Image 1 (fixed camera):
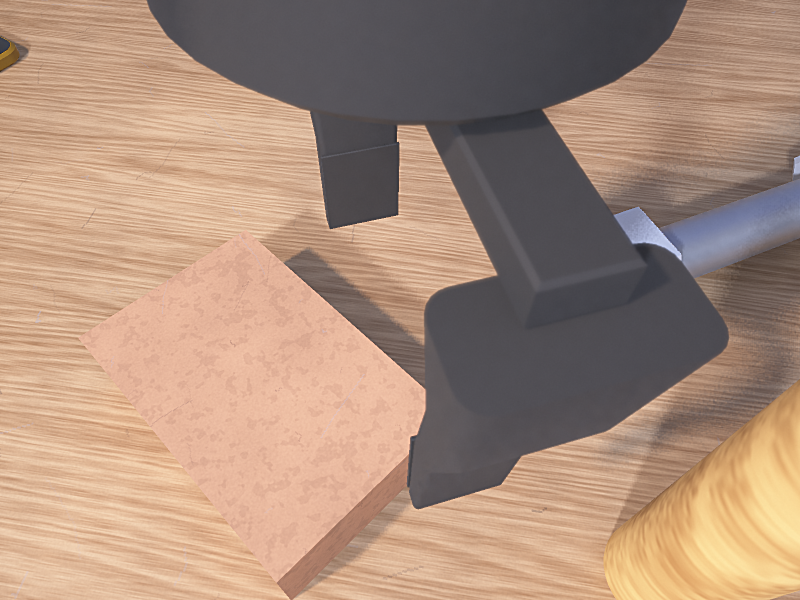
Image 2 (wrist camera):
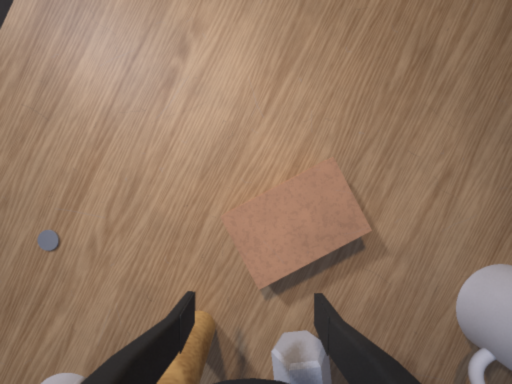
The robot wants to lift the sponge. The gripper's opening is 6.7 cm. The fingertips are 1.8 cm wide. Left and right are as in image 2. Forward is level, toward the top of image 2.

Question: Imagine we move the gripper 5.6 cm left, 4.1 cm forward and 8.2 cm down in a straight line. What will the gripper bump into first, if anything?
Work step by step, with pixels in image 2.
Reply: Path of the gripper's tip: [254, 307] to [194, 216]
Height above the table: 9.3 cm to 1.2 cm
After 8.4 cm, a finger hits the sponge at [243, 220].
Answer: The sponge
